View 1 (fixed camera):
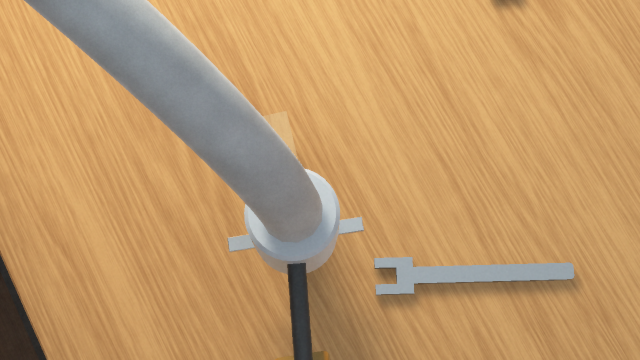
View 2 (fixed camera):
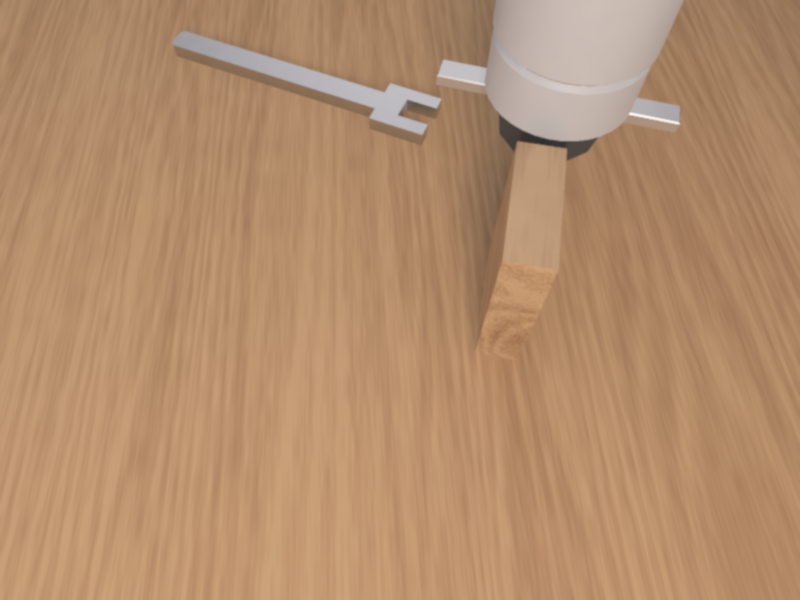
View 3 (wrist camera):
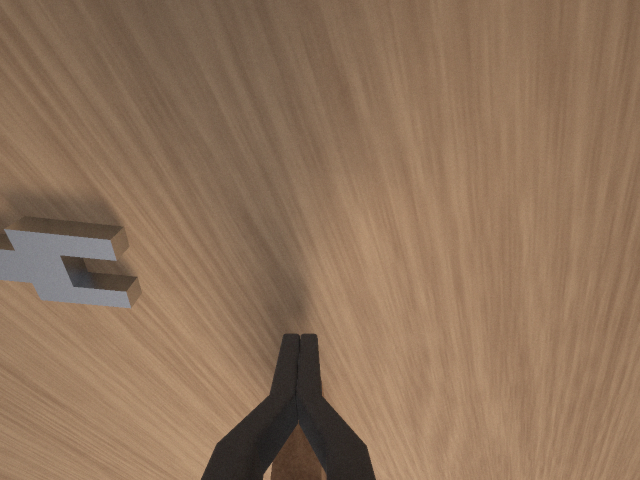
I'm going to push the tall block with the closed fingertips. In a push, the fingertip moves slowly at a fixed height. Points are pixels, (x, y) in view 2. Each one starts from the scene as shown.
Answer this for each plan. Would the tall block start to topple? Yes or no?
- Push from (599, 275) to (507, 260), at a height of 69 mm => Yes
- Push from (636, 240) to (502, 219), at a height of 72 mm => Yes
